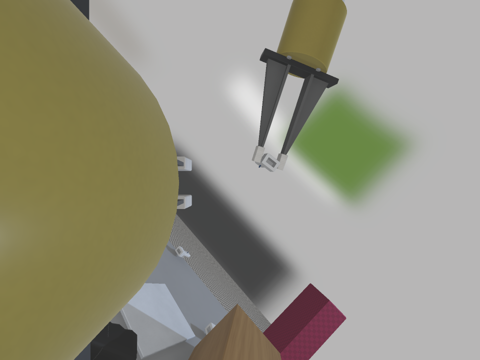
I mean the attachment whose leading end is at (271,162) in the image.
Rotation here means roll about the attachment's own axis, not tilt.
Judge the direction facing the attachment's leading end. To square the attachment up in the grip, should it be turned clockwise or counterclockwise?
counterclockwise
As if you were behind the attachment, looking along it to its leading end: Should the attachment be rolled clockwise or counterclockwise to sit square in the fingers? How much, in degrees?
18° clockwise
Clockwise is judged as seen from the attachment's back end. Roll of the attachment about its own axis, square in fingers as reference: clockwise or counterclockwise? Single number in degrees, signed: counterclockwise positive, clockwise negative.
18
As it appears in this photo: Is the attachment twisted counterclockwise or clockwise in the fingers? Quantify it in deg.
18° clockwise
